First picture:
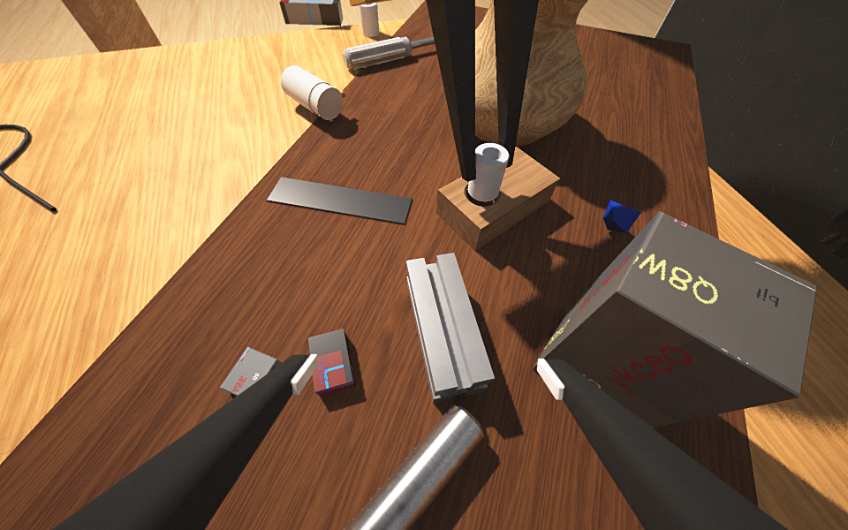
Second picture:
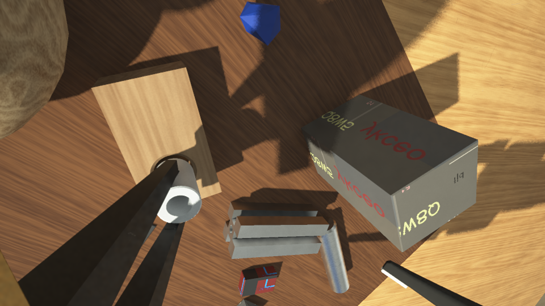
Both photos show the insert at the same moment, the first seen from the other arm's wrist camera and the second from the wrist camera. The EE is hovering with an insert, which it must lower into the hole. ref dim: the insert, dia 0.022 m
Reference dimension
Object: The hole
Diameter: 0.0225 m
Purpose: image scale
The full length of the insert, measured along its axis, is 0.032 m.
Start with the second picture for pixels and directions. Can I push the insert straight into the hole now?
Yes. It's lined up and straight, so push it straight in.
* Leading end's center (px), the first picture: (483, 190)
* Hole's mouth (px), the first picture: (482, 192)
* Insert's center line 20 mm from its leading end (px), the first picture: (488, 168)
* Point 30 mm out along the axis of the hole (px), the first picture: (490, 159)
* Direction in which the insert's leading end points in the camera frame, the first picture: [-0.02, 0.54, 0.84]
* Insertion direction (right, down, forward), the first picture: [-0.02, 0.54, 0.84]
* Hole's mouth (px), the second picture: (174, 173)
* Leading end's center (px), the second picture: (174, 175)
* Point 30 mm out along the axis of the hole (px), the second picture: (178, 201)
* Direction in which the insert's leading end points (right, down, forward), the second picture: [-0.36, -0.41, 0.84]
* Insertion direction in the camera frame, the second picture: [-0.36, -0.41, 0.84]
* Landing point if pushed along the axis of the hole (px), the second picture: (174, 173)
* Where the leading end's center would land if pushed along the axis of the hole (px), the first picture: (482, 192)

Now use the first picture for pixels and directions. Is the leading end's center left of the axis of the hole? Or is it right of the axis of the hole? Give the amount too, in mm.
0.1 mm right
